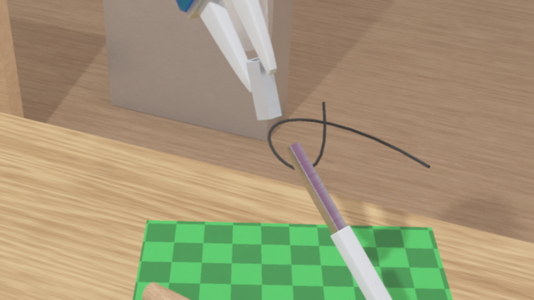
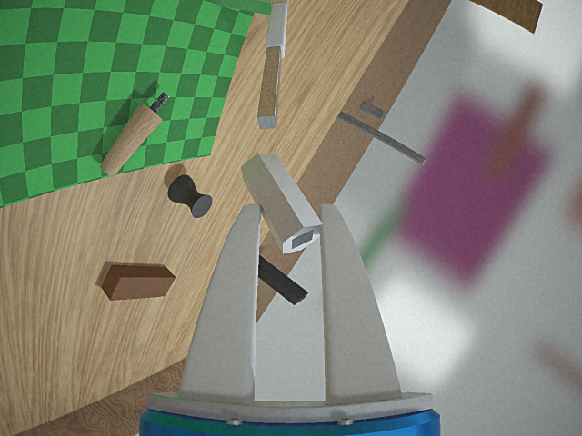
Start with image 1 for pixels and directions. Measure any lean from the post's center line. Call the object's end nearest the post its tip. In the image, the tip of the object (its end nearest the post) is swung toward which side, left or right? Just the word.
left
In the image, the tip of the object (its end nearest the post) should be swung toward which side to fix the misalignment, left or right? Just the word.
right
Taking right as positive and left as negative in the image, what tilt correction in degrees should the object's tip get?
18°
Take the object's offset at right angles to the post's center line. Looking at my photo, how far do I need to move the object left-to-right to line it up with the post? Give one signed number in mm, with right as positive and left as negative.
+3 mm
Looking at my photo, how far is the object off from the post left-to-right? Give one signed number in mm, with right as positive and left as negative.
-3 mm
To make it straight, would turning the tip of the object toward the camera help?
Yes
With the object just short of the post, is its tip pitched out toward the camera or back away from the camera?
Back away from the camera
